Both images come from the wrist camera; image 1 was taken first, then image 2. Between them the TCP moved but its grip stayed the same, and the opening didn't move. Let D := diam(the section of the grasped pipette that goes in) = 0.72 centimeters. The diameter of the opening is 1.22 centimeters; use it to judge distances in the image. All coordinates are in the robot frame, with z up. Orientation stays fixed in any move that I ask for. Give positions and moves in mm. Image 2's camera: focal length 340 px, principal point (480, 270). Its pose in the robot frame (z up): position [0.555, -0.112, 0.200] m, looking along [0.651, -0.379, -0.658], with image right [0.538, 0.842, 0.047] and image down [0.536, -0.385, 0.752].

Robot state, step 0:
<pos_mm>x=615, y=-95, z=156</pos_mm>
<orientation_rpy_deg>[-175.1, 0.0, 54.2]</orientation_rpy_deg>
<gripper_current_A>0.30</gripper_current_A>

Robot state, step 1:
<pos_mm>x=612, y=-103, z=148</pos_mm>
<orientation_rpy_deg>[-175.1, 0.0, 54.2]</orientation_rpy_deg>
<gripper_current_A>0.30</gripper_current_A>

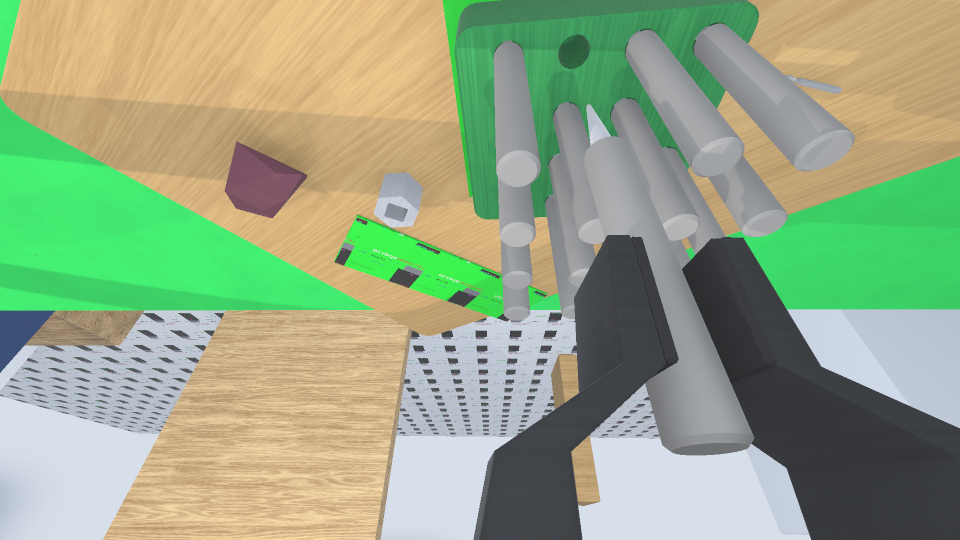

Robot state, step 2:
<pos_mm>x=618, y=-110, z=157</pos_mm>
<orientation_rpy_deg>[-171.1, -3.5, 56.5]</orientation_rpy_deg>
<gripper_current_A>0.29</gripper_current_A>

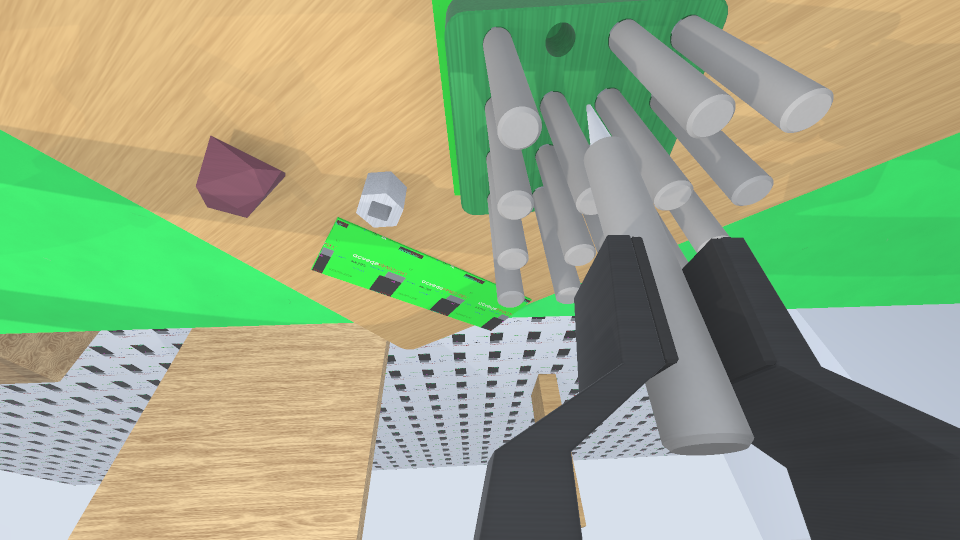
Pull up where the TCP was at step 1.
x=612, y=-103, z=148
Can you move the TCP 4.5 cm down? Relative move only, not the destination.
x=0, y=0, z=-45
